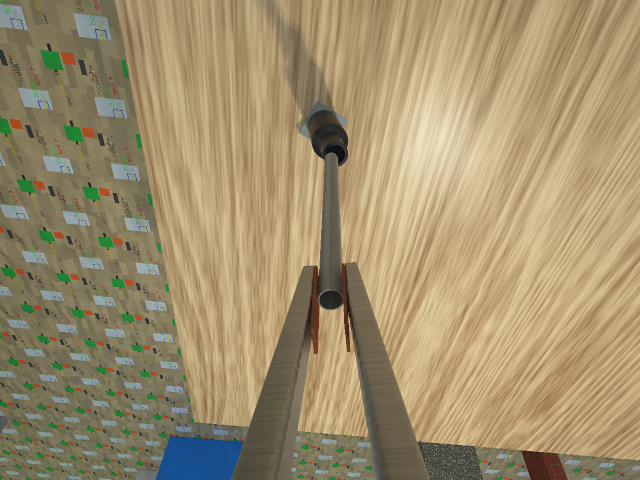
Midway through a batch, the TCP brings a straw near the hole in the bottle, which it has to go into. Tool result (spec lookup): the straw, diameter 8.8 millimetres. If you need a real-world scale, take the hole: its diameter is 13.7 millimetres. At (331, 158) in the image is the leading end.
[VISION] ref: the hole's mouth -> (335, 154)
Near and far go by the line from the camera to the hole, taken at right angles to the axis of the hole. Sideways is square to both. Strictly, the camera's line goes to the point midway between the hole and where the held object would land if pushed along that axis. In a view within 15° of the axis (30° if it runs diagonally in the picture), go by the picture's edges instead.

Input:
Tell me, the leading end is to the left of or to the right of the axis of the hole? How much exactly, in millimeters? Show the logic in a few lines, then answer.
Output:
Leading end at (331, 158), hole at (335, 154)
Gap along the axis ≈ 9.2 mm
Pushed straight in, it lands at (329, 155)
Its miss has a component of 5.3 px to the left
Scale that way ≈ 1.43 px/mm
Offset = 5.3 / 1.43 = 3.7 mm
Final answer: 3.7 mm left
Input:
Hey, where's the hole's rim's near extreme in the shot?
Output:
(331, 145)
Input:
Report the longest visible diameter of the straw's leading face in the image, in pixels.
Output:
13
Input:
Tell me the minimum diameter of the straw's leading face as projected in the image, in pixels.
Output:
12
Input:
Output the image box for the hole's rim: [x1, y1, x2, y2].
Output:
[325, 145, 345, 164]
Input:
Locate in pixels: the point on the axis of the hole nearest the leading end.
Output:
(336, 158)
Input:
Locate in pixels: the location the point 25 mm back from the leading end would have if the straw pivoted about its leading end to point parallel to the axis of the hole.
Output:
(335, 169)
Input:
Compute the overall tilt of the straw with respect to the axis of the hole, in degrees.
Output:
6
